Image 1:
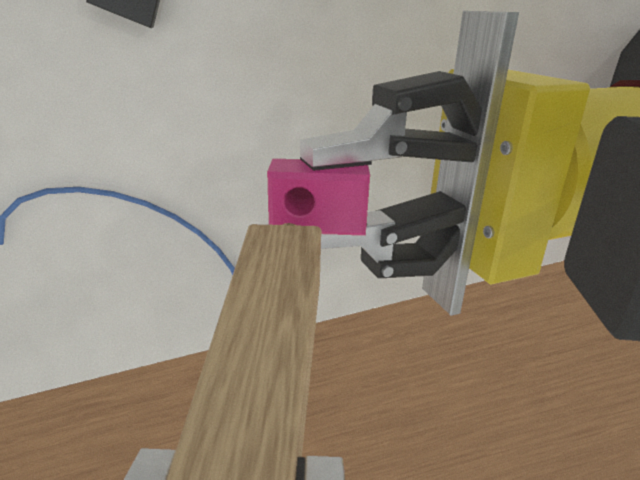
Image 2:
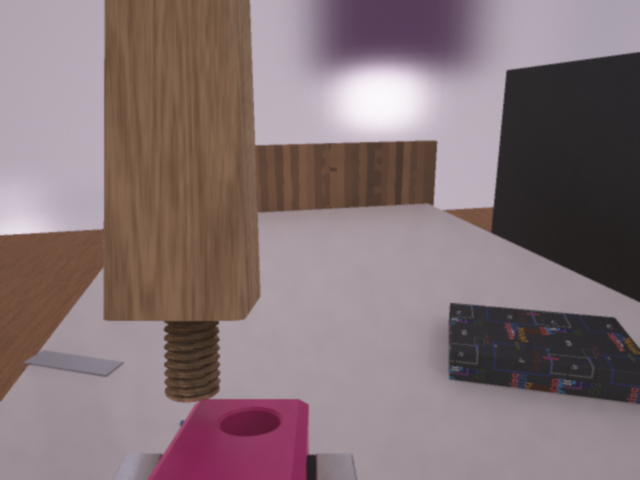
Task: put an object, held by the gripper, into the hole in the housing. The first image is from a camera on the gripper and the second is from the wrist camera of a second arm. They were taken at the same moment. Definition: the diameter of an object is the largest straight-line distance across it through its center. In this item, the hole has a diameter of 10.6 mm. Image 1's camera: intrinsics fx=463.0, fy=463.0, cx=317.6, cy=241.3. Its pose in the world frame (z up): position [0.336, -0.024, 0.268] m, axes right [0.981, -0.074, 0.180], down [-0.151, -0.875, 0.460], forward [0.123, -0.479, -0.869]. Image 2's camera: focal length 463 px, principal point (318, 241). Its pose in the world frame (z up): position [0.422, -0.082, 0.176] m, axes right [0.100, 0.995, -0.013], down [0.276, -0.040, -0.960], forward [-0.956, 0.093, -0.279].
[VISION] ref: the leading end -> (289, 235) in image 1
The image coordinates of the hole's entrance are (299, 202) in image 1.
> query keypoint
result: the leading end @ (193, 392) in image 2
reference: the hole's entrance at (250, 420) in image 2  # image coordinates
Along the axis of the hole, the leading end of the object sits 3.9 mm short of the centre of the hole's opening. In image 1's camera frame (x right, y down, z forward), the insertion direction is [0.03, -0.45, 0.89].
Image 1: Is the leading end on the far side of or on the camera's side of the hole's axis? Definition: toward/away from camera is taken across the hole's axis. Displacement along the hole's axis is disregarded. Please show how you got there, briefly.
Image 1: leading end at (289, 235), hole at (299, 202)
Image 2: leading end at (193, 392), hole at (250, 420)
Let g be the gap along the axis, d the offset away from image 1's camera, and s the offset to the right in image 1
s ≈ -1.2 mm
In image 1 it looks 11.9 mm out along the axis: 0.38 g + 0.92 d + 0.01 s = 11.9
In image 2 it looks 5.5 mm out along the axis: 0.91 g + 0.13 d - 0.4 s = 5.5
Solving: g = 3.9 mm, d = 11.3 mm
Answer: Far side
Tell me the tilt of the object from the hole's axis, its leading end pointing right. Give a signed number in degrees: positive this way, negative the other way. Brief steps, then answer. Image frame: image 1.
Leading end at (289, 235)
50 mm back along its center line: (271, 323)
If it were straight, that would be at (271, 323)
The difference has a component of 0.0 px left
At about 4.0 px/mm, that's 0.0 / 4.0 = 0.0 mm
Its back end leans asin(0.0 / 50) = 0° that way
Answer: 0
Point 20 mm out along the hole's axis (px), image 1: (294, 226)
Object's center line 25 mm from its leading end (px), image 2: (190, 256)
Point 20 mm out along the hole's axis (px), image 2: (249, 308)
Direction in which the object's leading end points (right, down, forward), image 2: [0.00, 1.00, 0.07]
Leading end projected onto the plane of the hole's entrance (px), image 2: (193, 412)
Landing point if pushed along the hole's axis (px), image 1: (290, 230)
